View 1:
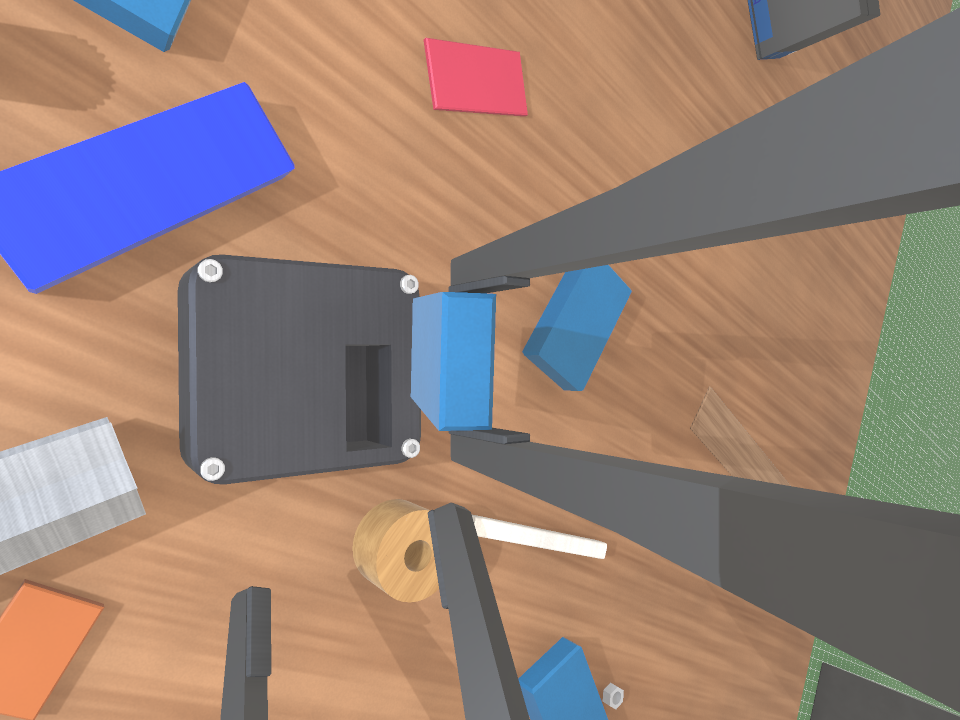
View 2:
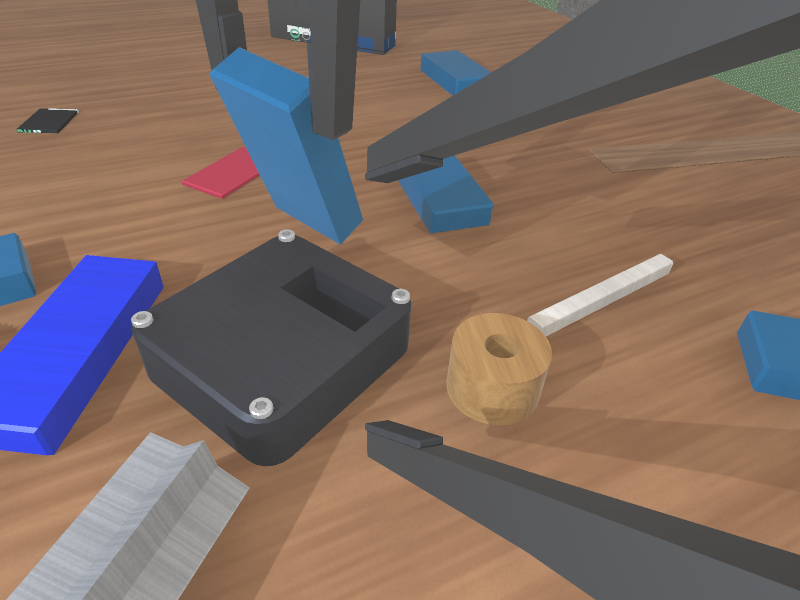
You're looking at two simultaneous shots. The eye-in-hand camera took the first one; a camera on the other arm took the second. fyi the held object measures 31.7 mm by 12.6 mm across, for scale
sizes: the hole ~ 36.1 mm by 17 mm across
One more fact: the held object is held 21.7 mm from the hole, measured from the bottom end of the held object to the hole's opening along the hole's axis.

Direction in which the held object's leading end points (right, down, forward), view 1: [-0.22, -0.07, 0.97]
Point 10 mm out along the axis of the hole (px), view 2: (331, 275)
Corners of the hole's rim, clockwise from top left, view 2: (280, 287), (313, 266), (386, 306), (355, 332)
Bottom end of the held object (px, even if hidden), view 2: (319, 215)
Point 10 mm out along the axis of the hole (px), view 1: (381, 398)
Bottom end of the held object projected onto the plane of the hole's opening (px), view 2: (322, 263)
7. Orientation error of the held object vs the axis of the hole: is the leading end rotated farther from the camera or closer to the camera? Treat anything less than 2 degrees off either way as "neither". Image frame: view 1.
Farther
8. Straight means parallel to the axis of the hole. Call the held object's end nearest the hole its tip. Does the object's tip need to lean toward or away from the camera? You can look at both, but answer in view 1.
It needs to lean toward the camera.
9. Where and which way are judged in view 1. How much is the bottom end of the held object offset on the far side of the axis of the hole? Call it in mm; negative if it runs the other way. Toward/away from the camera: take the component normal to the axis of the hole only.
+11.0
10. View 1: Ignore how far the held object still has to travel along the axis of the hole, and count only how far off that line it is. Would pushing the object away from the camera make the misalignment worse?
Yes
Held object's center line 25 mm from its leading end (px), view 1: (443, 352)
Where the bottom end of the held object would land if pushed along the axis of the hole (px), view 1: (400, 349)
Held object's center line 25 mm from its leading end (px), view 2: (299, 167)
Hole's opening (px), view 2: (332, 297)
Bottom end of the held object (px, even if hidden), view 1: (430, 348)
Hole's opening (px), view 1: (369, 397)
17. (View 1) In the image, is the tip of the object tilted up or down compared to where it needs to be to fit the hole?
up
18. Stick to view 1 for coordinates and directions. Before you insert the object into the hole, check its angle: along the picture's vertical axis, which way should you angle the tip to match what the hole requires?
Down
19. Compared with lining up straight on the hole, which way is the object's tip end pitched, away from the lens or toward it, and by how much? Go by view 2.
Away from the lens, 18°
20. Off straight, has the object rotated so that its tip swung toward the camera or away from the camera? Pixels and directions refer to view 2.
Away from the camera
